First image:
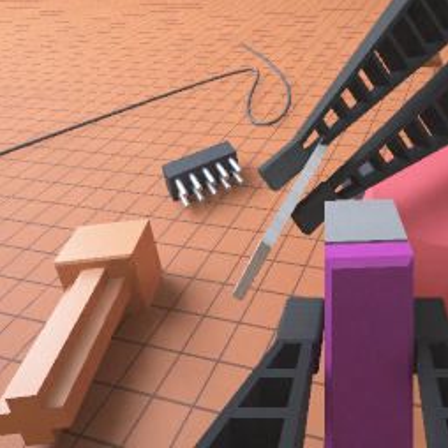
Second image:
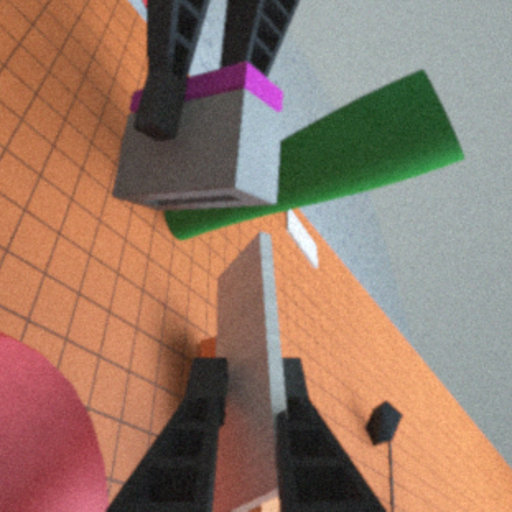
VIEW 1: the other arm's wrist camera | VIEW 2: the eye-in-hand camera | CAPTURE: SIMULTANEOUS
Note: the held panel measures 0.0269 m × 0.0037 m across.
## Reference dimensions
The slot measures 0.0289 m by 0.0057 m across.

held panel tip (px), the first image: x=250, y=272
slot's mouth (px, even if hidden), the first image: x=358, y=277
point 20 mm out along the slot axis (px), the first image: x=354, y=243
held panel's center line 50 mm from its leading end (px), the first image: x=313, y=163
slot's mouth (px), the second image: x=190, y=200
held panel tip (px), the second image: x=242, y=256
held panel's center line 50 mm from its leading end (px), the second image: x=248, y=456
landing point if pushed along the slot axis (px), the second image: x=245, y=222
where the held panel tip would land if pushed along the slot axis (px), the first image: x=244, y=292

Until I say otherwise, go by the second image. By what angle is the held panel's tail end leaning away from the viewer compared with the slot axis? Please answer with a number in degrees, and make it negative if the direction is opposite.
-28.6

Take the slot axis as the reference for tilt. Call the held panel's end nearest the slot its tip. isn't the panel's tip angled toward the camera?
no

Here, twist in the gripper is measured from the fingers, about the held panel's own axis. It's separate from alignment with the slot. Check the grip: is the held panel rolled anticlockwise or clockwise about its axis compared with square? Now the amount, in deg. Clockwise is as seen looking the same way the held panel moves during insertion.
clockwise, 29.2°

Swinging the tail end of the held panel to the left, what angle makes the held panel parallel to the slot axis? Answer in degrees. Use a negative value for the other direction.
4.3

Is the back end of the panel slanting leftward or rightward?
It slants rightward.

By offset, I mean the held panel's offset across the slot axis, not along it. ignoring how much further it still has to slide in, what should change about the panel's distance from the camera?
make it closer

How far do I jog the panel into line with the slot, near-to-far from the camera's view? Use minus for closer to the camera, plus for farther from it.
-25.1 mm

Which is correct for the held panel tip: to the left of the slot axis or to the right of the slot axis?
right

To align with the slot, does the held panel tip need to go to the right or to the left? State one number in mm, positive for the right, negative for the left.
-16.1

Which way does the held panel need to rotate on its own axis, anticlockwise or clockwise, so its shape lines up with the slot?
clockwise

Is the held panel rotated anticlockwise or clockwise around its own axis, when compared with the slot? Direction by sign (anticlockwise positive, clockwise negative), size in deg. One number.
27.5

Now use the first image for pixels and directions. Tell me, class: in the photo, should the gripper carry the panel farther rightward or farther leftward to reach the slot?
It should carry it farther rightward.
